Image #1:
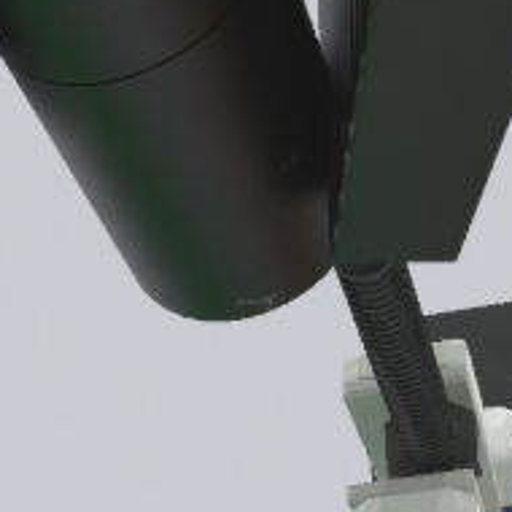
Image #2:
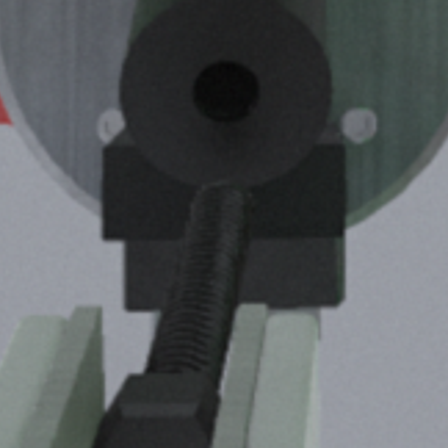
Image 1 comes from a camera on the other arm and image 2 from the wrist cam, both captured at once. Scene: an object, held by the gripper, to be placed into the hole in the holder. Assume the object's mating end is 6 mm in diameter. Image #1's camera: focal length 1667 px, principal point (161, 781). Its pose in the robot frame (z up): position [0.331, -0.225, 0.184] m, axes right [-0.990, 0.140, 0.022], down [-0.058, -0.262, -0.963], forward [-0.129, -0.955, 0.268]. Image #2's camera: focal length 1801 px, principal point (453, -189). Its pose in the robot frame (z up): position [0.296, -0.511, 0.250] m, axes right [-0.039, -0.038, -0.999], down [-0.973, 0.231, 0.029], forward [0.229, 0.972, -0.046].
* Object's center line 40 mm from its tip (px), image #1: (433, 450)
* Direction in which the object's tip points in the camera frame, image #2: [-0.02, -0.20, 0.98]
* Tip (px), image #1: (364, 246)
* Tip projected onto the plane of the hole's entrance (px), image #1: (342, 188)
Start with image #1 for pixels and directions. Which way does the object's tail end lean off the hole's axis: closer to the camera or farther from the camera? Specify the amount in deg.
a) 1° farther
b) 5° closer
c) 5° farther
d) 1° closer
c
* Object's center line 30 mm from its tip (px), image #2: (182, 377)
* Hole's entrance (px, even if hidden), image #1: (242, 211)
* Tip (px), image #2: (223, 209)
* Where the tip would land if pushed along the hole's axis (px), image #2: (226, 172)
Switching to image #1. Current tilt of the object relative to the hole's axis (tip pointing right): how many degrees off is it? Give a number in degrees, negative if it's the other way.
1
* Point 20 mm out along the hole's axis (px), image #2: (219, 186)
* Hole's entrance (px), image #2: (226, 92)
